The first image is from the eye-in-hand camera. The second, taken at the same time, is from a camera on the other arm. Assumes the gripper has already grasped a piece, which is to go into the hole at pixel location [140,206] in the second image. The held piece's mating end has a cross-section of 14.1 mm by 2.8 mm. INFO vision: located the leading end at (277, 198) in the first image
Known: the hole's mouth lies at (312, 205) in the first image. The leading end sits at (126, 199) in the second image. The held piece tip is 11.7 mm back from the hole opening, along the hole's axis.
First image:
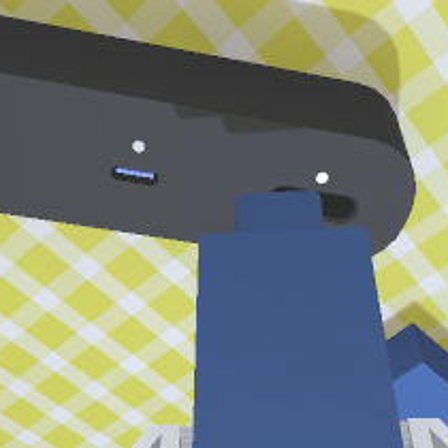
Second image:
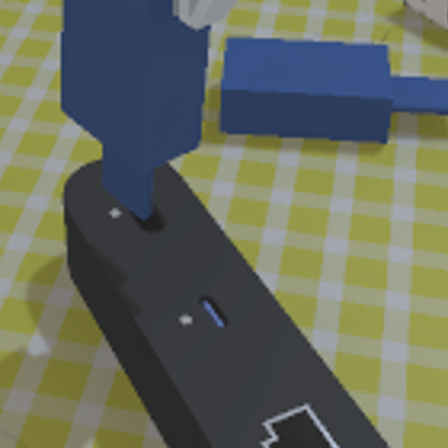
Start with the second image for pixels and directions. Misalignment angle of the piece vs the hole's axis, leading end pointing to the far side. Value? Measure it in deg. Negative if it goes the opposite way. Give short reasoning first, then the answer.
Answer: If it were straight, the piece would be seen about 49° from end-on
It's seen about 50° from end-on
Its rear end leans 50 - 49 = 1° to the far side, so its leading end points to the near side
Answer: -1

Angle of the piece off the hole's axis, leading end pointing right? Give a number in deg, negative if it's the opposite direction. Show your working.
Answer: Leading end at (126, 199)
30 mm back along its center line: (131, 72)
If it were straight, that would be at (121, 74)
The difference has a component of 10.5 px right
At about 5.48 px/mm, that's 10.5 / 5.48 = 1.9 mm
Its rear end leans asin(1.9 / 30) = 4° that way, so its leading end points left
Answer: -4

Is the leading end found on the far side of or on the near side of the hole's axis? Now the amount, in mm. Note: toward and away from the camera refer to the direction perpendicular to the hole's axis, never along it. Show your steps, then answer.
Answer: The second image: leading end at (126, 199), hole at (140, 206)
The first image: leading end at (277, 198), hole at (312, 205)
Let g be the gap along the axis, d the offset away from the second image's camera, and s the offset to the right in the second image
s ≈ -2.9 mm
In the second image it looks 1.3 mm out along the axis: 0.75 g + 0.66 d + 0.01 s = 1.3
In the first image it looks -5.6 mm across the axis (right is positive): 0.69 d - 0.73 s = -5.6
Solving: g = 11.6 mm, d = -11.2 mm
Answer: Near side, 11.2 mm

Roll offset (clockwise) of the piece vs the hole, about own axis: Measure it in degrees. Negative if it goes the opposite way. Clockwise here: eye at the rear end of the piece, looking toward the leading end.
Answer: -14

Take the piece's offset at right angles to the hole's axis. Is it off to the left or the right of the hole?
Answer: left

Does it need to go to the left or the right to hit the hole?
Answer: right
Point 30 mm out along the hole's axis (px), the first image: (329, 310)
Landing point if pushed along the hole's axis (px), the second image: (127, 243)
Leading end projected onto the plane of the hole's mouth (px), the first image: (273, 161)

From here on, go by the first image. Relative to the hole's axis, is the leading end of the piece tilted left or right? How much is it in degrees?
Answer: Right, 1°
